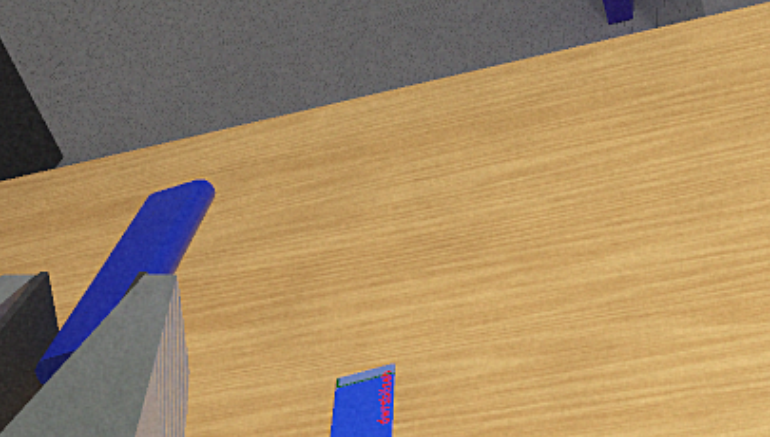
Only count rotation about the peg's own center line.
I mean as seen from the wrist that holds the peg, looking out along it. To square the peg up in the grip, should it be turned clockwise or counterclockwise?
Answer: Clockwise
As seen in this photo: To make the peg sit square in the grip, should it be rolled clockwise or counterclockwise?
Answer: Clockwise
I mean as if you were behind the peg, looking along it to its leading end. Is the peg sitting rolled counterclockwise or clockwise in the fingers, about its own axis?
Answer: Counterclockwise
